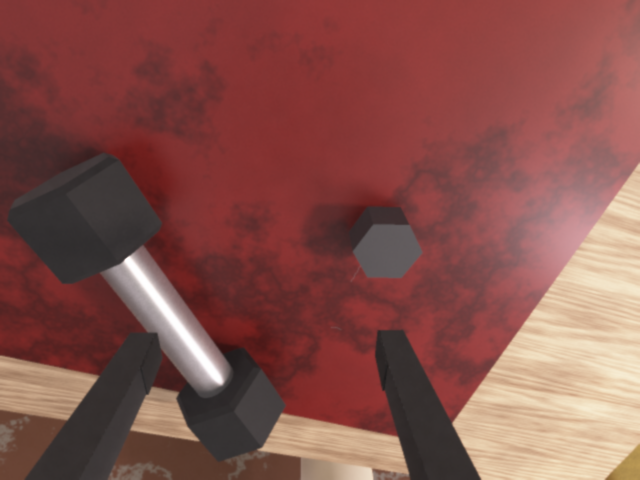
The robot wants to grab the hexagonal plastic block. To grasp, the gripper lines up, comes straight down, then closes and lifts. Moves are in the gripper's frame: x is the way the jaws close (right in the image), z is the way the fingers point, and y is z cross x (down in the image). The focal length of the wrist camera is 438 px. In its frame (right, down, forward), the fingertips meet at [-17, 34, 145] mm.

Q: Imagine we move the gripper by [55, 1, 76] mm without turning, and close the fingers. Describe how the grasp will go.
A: The fingers miss it, and close on air.
